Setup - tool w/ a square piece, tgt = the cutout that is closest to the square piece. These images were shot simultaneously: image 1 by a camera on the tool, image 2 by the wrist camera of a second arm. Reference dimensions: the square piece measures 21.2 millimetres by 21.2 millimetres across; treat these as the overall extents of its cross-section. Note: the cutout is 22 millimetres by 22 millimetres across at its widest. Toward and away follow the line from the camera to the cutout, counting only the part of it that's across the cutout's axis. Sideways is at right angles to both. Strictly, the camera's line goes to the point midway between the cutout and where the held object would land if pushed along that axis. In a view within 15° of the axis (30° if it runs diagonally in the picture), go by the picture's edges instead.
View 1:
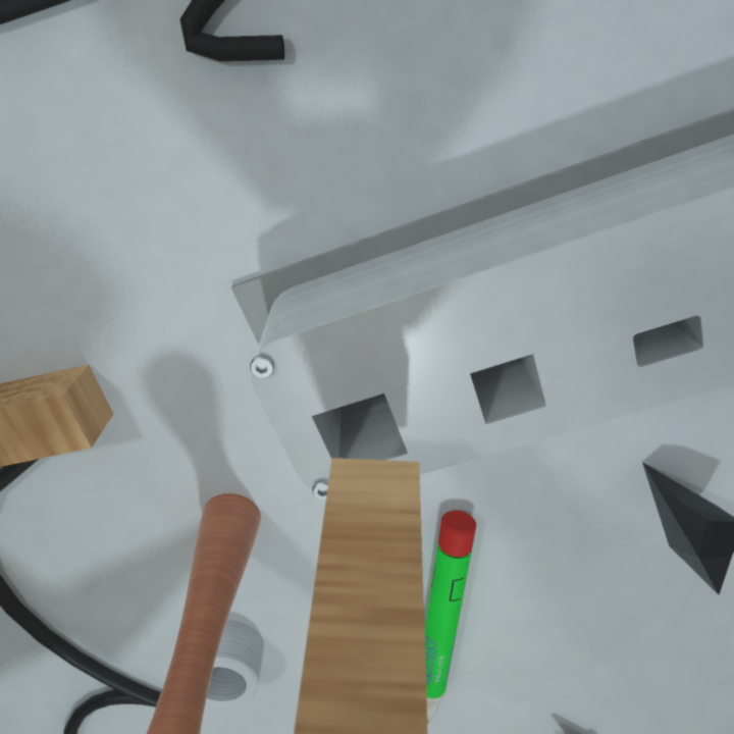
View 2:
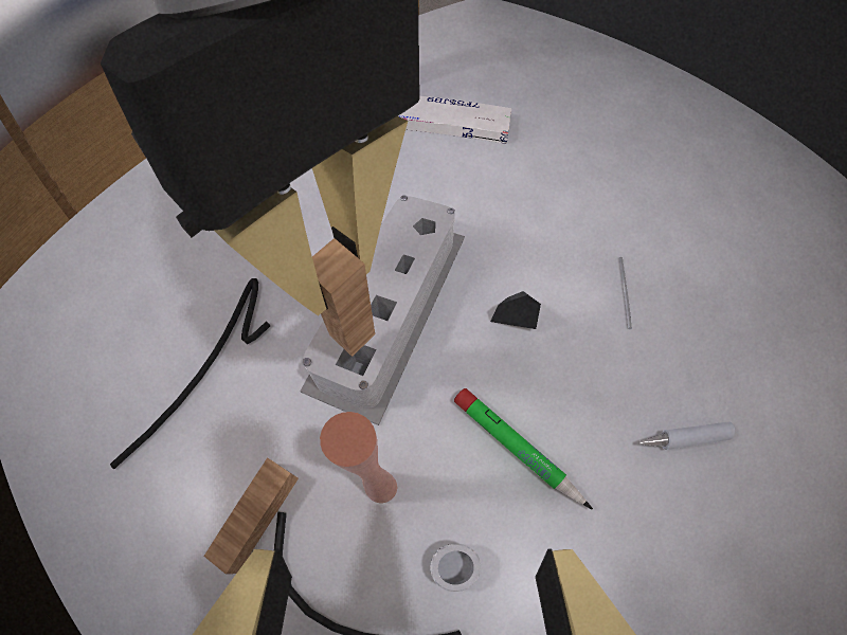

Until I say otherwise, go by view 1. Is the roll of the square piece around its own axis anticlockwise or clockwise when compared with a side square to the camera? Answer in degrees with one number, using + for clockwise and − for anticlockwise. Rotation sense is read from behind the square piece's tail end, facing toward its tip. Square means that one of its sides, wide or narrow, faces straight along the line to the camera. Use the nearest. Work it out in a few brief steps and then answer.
Across its tip, its midline runs from [332, 488] to [417, 492]
Square to the camera, that would run from [332, 488] to [417, 493]
So it's rolled about 1° anticlockwise
Final answer: -1

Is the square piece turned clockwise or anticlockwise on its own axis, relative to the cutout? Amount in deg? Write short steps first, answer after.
Across its tip, its midline runs from [332, 488] to [417, 492]
Matched to the cutout, that would run from [335, 499] to [415, 482]
So it's rolled about 20° clockwise
Final answer: Clockwise, 20°

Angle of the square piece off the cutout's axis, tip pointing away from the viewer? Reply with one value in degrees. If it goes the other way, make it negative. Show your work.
Tip at [374, 490]
50 mm back along its center line: [364, 690]
If it were straight, that would be at [381, 671]
The difference has a component of 21.7 px away from the viewer
At about 3.55 px/mm, that's 21.7 / 3.55 = 6.1 mm
Its tail end leans asin(6.1 / 50) = 7° that way, so its tip points toward the viewer
Final answer: -7

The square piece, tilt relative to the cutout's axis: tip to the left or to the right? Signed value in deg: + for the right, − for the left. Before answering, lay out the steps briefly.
Tip at [374, 490]
50 mm back along its center line: [364, 690]
If it were straight, that would be at [381, 671]
The difference has a component of 17.8 px to the left
At about 5.51 px/mm, that's 17.8 / 5.51 = 3.2 mm
Its tail end leans asin(3.2 / 50) = 4° that way, so its tip points to the right
Final answer: +4
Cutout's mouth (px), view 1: [360, 435]
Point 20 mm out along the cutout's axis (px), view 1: [360, 478]
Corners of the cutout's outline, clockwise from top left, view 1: [311, 416], [384, 393], [408, 453], [338, 474]
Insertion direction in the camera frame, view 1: [-0.01, -0.47, 0.88]
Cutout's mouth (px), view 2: [355, 357]
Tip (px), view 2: [352, 334]
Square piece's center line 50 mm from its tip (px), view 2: [342, 301]
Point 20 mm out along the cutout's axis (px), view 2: [351, 344]
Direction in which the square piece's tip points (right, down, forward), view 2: [-0.04, 0.40, 0.91]
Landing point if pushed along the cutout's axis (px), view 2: [358, 352]
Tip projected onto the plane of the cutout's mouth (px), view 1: [372, 431]

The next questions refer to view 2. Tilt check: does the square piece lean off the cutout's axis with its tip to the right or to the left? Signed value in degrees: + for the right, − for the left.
0

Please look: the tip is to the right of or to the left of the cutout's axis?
Right
